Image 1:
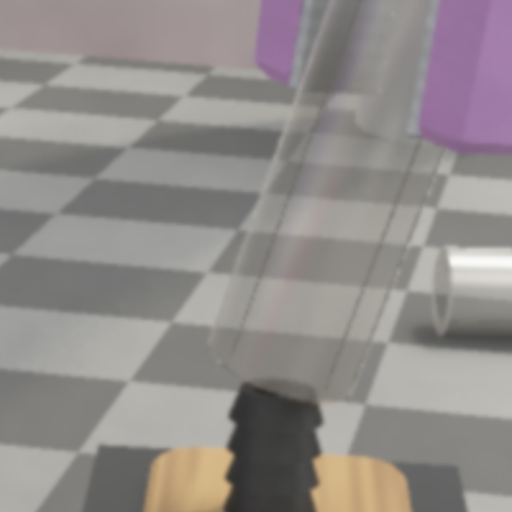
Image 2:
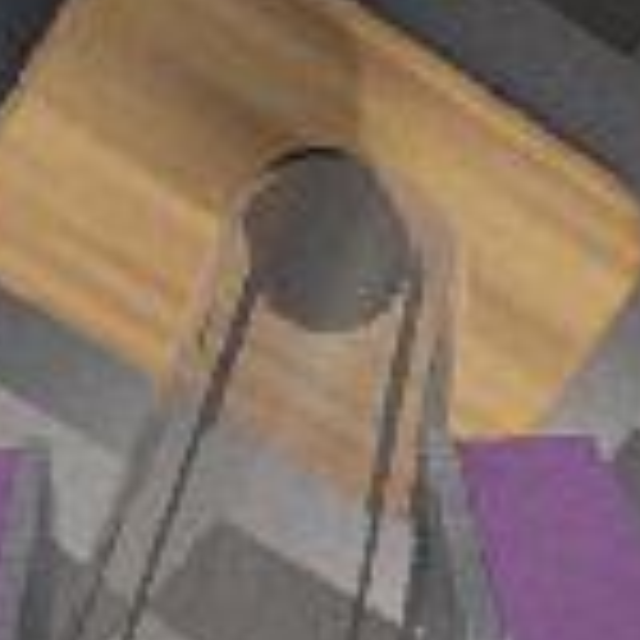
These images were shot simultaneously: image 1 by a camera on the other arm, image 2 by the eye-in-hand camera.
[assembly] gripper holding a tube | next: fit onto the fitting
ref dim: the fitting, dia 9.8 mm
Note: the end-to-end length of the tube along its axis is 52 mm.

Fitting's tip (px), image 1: (277, 389)
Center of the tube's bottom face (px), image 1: (279, 368)
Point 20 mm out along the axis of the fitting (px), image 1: (290, 192)
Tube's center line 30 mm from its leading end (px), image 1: (384, 88)
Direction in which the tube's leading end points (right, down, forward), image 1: [-0.32, 0.86, 0.39]
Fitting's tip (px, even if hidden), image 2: (337, 268)
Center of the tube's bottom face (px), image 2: (338, 276)
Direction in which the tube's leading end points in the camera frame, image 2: [0.14, -0.53, 0.84]
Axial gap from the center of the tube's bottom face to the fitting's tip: 2.1 mm
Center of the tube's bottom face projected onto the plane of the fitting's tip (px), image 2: (334, 267)
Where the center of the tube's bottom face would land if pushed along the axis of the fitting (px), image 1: (278, 389)
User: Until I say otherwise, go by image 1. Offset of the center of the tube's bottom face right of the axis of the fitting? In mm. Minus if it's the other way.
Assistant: 0.0
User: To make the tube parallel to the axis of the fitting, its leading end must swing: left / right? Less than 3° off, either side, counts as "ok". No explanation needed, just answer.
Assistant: Right
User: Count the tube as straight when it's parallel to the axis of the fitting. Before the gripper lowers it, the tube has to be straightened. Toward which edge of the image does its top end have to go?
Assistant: Left
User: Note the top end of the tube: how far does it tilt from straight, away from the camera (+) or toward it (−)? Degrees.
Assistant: -4°
